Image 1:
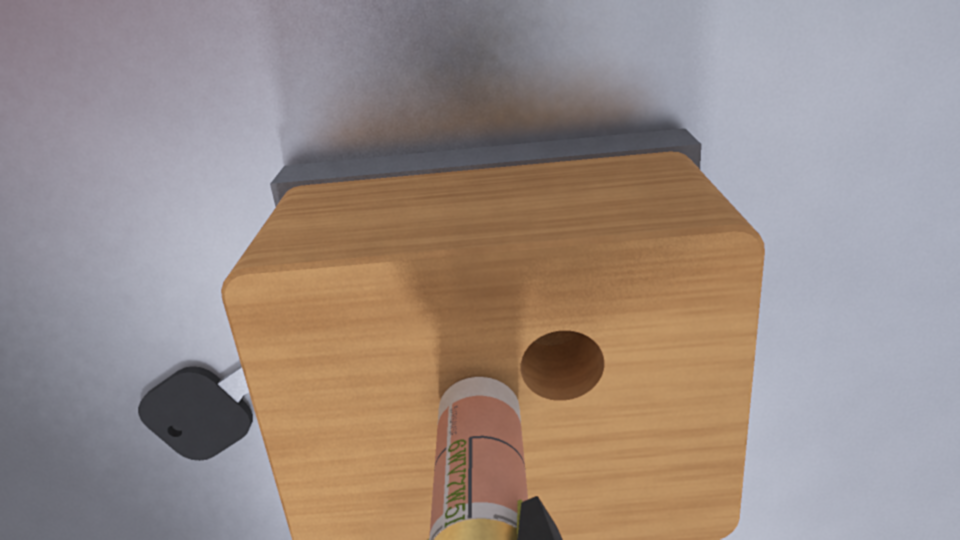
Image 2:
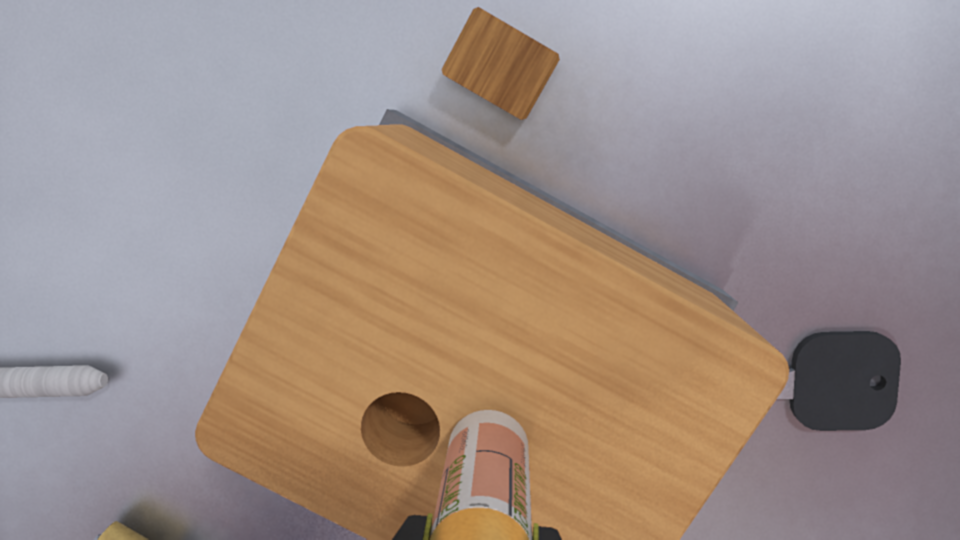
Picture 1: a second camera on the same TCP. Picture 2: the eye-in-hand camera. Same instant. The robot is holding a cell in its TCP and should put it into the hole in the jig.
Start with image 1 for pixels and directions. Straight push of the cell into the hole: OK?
No. Move the cell 1.53 cm to the right and 0.60 cm toward the viewer. Then guide it straight in.
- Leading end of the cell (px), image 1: [479, 409]
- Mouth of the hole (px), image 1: [562, 366]
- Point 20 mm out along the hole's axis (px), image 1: [577, 441]
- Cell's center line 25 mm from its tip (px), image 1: [480, 515]
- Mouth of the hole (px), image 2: [400, 429]
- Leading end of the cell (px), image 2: [488, 446]
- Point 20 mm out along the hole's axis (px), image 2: [379, 485]
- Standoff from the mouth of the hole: 0.21 cm
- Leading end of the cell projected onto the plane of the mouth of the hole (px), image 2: [489, 440]
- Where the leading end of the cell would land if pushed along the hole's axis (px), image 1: [479, 402]
